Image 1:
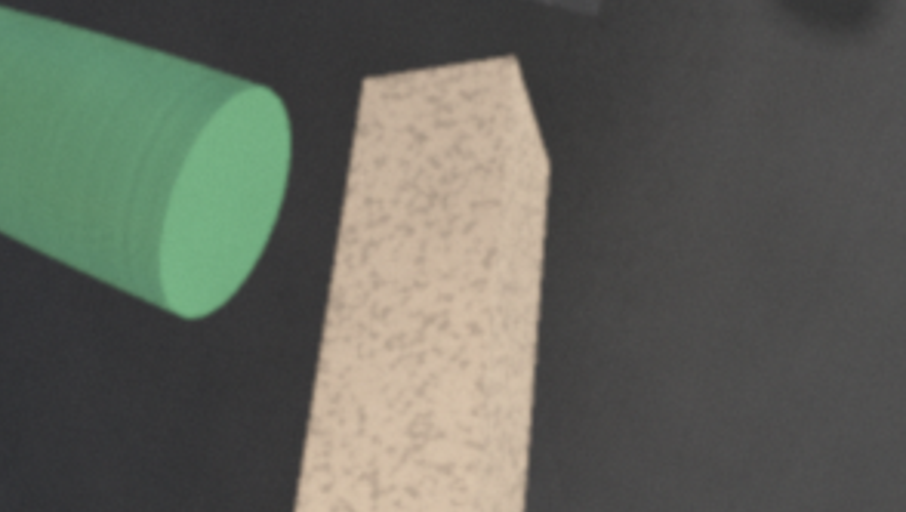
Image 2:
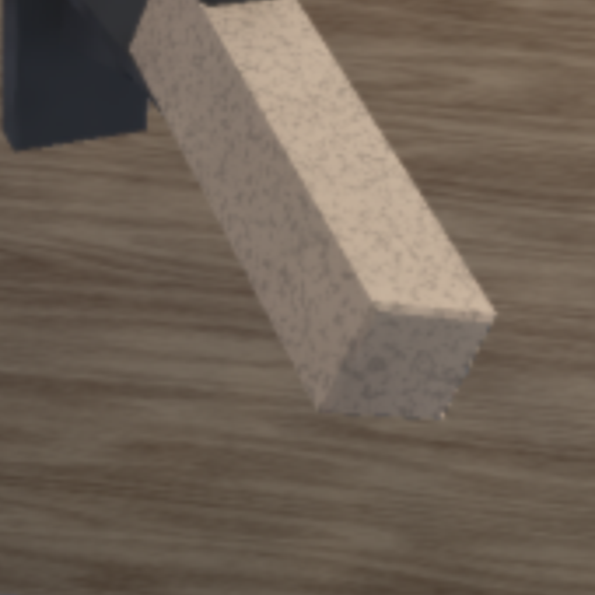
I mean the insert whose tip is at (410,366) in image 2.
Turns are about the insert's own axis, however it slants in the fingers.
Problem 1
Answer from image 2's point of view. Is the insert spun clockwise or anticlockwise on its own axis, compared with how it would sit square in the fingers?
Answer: clockwise
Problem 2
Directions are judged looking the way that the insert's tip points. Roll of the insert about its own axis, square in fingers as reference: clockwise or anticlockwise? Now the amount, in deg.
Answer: anticlockwise, 17 deg
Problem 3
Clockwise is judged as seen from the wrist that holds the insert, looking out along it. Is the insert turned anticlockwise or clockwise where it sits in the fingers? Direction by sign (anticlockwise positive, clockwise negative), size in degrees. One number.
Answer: 17
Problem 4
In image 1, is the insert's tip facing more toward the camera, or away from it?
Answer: away
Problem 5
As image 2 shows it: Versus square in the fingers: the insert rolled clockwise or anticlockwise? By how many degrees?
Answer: clockwise, 17 deg
